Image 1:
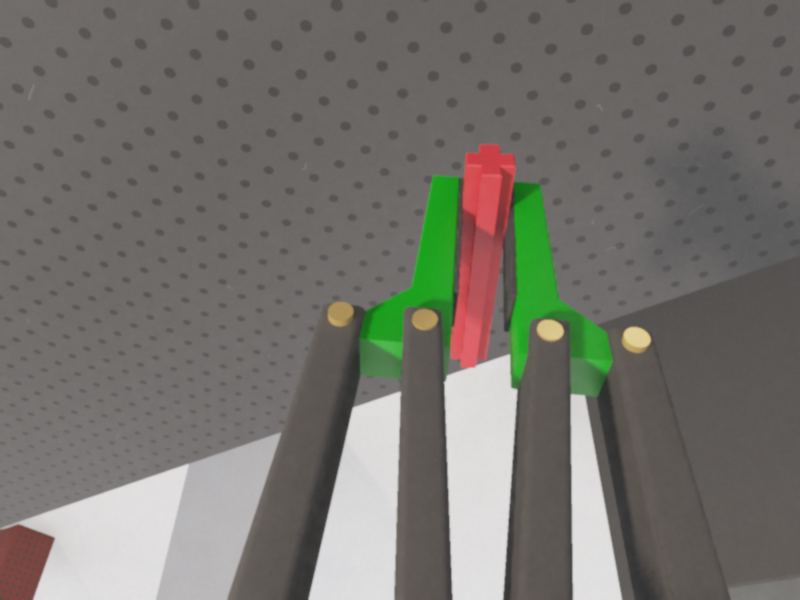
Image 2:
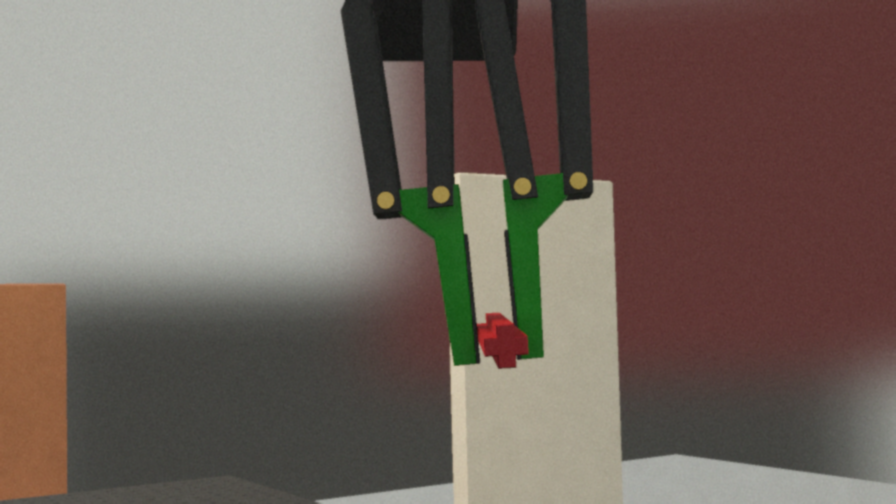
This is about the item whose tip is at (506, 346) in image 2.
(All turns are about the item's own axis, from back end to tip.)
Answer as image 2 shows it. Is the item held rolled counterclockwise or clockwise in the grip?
Clockwise
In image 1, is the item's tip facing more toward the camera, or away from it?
Away
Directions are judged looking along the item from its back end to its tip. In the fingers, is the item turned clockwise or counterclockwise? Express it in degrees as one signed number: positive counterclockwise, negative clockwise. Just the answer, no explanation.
2
